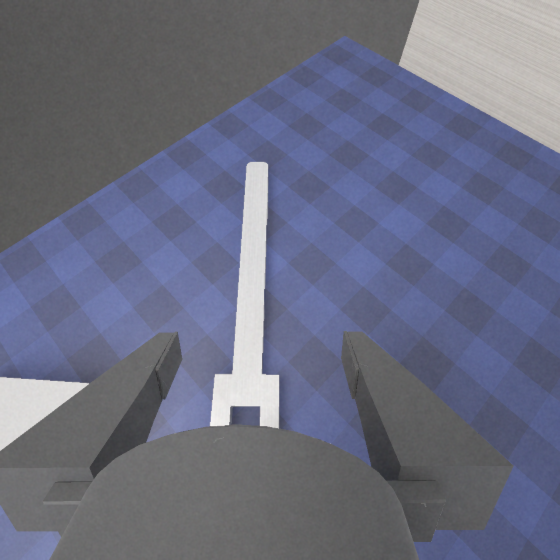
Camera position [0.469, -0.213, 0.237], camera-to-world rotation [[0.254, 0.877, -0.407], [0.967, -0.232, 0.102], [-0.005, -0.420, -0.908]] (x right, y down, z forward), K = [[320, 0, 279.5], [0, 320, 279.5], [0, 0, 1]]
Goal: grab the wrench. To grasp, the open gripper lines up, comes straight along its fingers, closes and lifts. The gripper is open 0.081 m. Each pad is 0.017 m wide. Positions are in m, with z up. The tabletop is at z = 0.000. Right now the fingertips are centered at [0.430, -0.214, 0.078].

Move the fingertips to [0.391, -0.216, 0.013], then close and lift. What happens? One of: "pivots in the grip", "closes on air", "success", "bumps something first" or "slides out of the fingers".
success
